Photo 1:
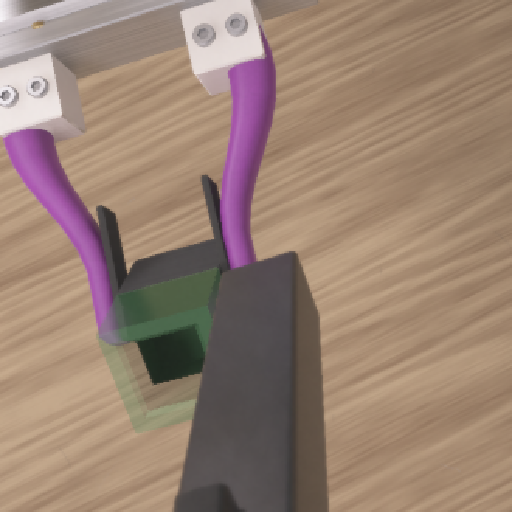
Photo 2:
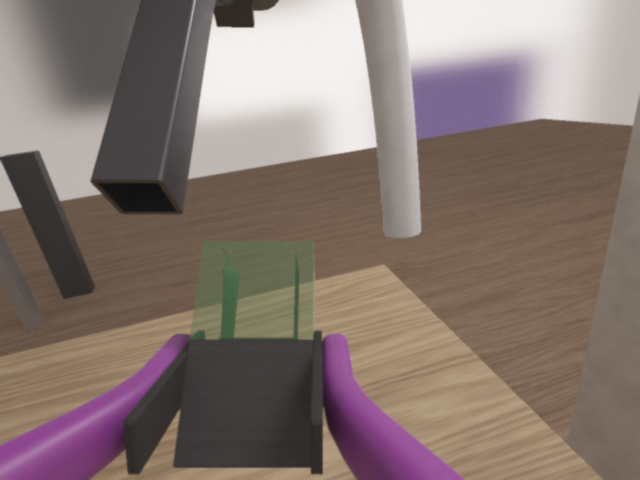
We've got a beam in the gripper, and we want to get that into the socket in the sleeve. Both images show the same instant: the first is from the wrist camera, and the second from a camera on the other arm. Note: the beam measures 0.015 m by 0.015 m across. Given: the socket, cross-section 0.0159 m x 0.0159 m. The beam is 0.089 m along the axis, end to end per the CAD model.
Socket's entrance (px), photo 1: (170, 371)
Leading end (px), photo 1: (270, 296)
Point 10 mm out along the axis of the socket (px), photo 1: (162, 395)
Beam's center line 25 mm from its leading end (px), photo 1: (266, 359)
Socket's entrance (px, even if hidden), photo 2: (265, 260)
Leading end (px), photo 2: (140, 198)
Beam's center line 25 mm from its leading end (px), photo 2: (158, 112)
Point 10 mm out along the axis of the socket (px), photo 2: (267, 223)
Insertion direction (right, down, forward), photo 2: [0.00, 0.92, -0.39]
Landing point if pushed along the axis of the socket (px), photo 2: (131, 237)
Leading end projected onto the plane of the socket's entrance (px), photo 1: (273, 277)
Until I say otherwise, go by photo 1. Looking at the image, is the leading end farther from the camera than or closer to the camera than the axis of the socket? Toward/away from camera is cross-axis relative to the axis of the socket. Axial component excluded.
Closer
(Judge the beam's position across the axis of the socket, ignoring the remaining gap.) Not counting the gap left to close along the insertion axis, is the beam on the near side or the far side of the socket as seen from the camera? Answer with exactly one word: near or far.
near
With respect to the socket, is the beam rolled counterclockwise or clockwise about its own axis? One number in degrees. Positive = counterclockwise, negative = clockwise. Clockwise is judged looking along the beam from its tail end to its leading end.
2
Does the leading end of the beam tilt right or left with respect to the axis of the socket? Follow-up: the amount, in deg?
1 deg left
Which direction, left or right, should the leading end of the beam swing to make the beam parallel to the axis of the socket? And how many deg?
1 deg right
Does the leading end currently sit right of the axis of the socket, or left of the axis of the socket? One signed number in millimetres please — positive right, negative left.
15.8
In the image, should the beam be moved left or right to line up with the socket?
Left
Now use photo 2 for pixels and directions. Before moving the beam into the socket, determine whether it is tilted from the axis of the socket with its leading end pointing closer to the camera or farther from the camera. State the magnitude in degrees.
1 deg closer
